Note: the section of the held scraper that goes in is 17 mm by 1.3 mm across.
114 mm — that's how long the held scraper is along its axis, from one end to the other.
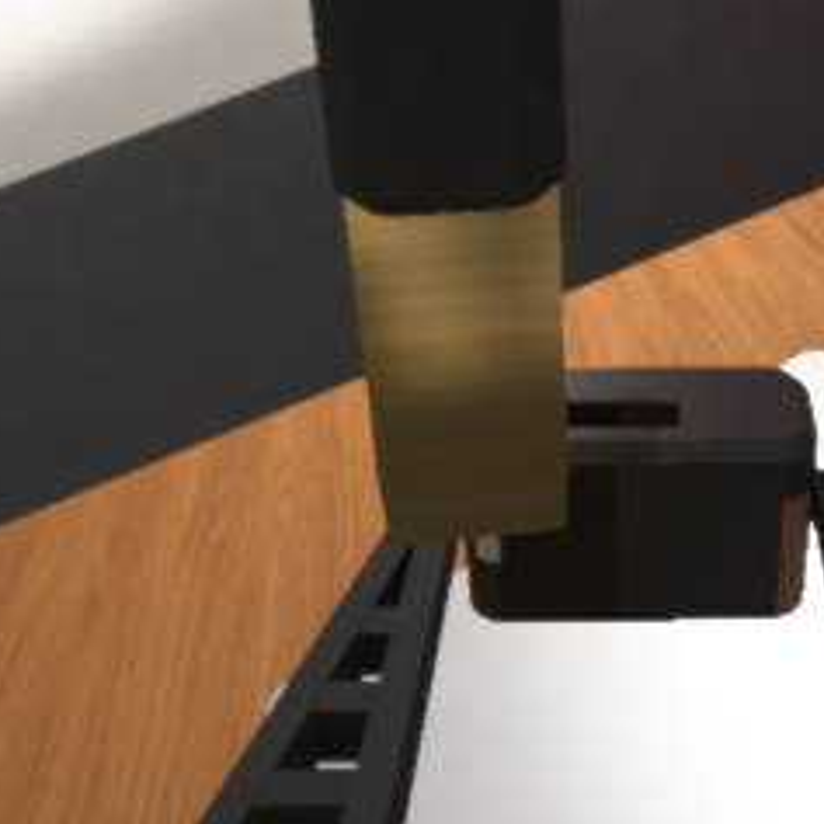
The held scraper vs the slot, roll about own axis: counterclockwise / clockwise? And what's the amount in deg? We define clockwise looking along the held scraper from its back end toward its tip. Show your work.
Across its tip, its midline runs from (391, 544) to (564, 525)
Matched to the slot, that would run from (392, 536) to (565, 534)
So it's rolled about 9° counterclockwise
Answer: counterclockwise, 9°
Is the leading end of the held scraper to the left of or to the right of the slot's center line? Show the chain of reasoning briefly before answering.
Tip at (479, 535), slot at (587, 414)
Gap along the axis ≈ 2.2 mm
Pushed straight in, it lands at (480, 553)
Its miss has a component of 112.8 px left
Scale that way ≈ 9.86 px/mm
Offset = 112.8 / 9.86 = 11.4 mm
Answer: left
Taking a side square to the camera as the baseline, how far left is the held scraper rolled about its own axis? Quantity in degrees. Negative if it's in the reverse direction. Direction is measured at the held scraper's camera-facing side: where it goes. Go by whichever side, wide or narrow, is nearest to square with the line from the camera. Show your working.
Across its tip, its midline runs from (391, 544) to (564, 525)
Square to the camera, that would run from (391, 545) to (564, 524)
So it's rolled about 1° left
Answer: +1
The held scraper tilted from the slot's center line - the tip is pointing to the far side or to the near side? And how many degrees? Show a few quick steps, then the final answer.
If it were straight, the held scraper would be seen about 48° from end-on
It's seen about 50° from end-on
Its back end leans 50 - 48 = 2° to the far side, so its tip points to the near side
Answer: near side, 2°
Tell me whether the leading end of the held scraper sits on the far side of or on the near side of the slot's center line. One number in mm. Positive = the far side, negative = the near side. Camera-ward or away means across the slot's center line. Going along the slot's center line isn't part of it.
-20.2
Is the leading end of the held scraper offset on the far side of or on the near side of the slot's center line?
near side
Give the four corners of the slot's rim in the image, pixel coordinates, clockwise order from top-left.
(496, 402), (679, 401), (680, 427), (491, 428)
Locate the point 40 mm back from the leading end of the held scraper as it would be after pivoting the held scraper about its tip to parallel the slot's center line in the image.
(446, 142)
